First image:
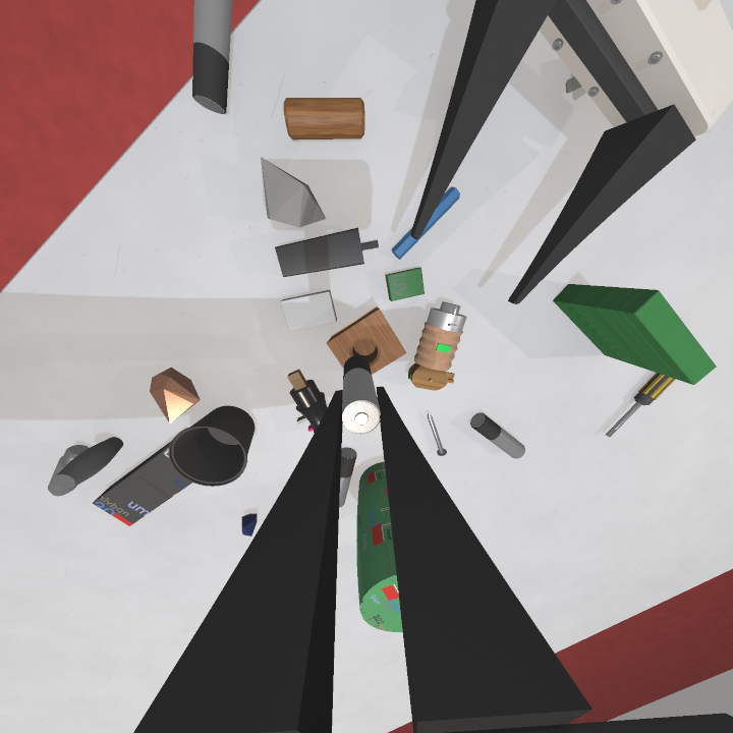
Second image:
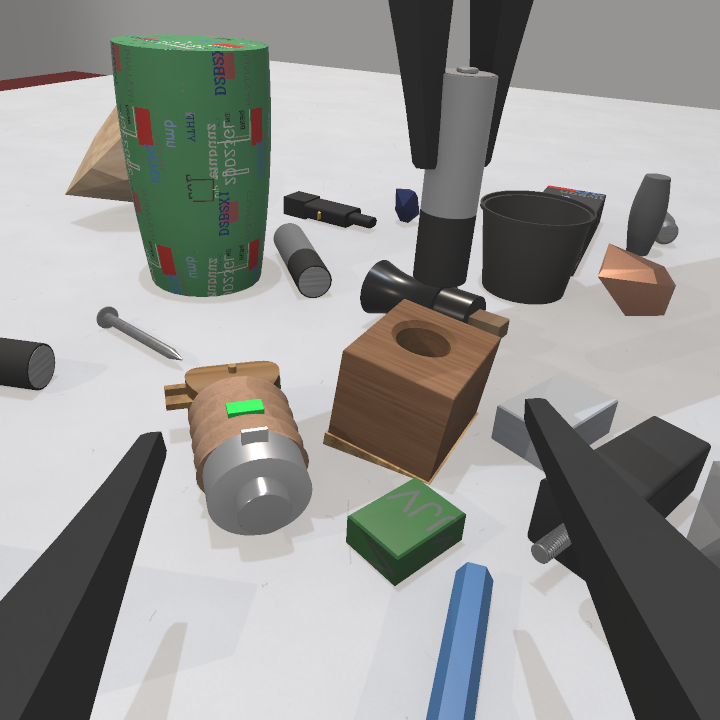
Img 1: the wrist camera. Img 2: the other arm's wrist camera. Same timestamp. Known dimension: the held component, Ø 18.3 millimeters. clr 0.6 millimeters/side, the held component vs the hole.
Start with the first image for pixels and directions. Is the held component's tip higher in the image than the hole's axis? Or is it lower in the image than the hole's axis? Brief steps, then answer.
Leading end at (356, 368), hole at (365, 352)
Gap along the axis ≈ 18.9 mm
Pushed straight in, it lands at (357, 361)
Its miss has a component of 9.5 px toward the bottom of the picture
Scale that way ≈ 1.28 px/mm
Offset = 9.5 / 1.28 = 7.4 mm
So: lower
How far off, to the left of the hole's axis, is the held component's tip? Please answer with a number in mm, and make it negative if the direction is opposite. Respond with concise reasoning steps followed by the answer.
Leading end at (356, 368), hole at (365, 352)
Gap along the axis ≈ 18.9 mm
Pushed straight in, it lands at (357, 361)
Its miss has a component of 7.8 px left
Scale that way ≈ 1.31 px/mm
Offset = 7.8 / 1.31 = 6.0 mm
So: 6.0
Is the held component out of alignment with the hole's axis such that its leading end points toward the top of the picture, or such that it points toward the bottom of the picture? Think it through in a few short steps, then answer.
Leading end at (356, 368)
50 mm back along its center line: (360, 402)
If it were straight, that would be at (354, 393)
The difference has a component of 9.7 px toward the bottom of the picture
At about 1.82 px/mm, that's 9.7 / 1.82 = 5.3 mm
Its rear end leans asin(5.3 / 50) = 6° that way, so its leading end points toward the top of the picture
So: up
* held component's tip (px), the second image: (439, 277)
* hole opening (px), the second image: (424, 337)
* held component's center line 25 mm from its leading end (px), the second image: (449, 206)
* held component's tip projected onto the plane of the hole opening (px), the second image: (427, 324)
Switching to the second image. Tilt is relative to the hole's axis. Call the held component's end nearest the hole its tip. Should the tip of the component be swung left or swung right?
It should be swung left.
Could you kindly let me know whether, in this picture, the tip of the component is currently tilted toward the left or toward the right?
The tip is tilted toward the right.
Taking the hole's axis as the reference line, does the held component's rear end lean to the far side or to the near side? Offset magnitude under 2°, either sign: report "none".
far side
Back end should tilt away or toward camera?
toward
